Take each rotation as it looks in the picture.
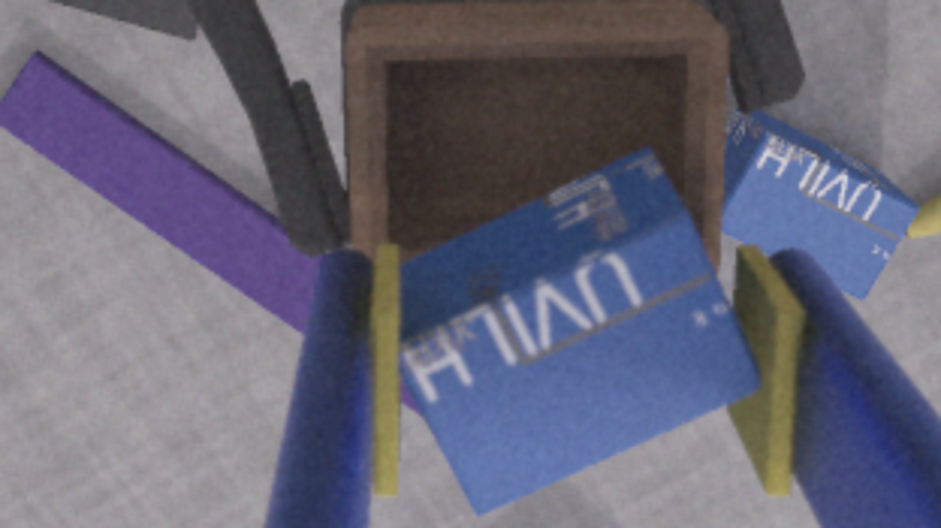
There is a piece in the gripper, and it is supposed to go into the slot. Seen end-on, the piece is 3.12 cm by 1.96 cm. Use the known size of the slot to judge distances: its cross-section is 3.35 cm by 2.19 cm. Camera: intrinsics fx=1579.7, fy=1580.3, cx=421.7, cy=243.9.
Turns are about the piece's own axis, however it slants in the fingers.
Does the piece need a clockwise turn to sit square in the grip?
Yes
